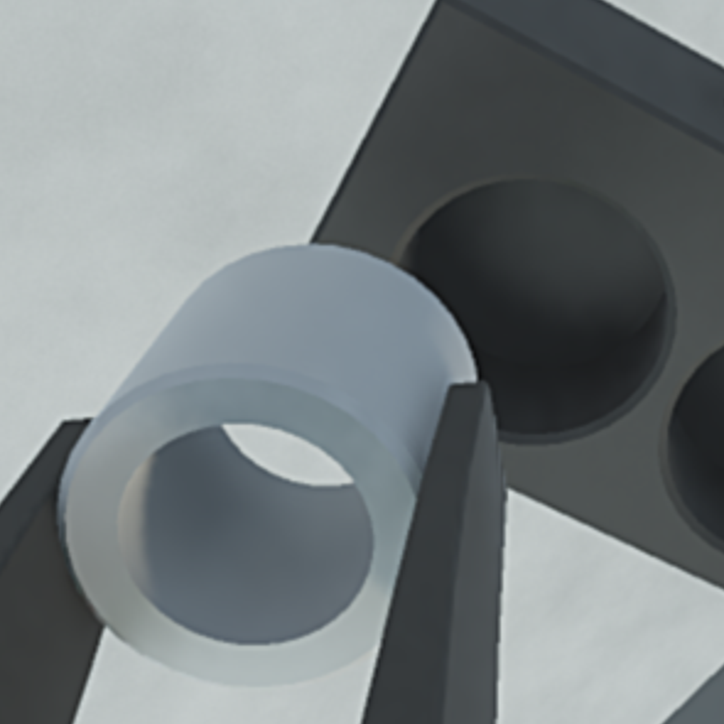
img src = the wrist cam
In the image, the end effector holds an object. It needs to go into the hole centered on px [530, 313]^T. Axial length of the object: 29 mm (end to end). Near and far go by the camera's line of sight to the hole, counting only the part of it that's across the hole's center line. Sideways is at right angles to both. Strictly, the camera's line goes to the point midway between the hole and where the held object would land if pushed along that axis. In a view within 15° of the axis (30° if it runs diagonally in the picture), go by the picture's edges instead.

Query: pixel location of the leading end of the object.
(320,391)
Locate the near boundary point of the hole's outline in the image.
(576,190)
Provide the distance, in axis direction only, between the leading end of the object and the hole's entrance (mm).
28 mm
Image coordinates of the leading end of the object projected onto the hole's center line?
(504,420)
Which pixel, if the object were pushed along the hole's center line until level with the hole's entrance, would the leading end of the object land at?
(371,286)
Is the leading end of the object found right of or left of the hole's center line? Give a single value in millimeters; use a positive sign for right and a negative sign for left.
-17
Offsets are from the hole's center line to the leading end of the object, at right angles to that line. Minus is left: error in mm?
-17 mm
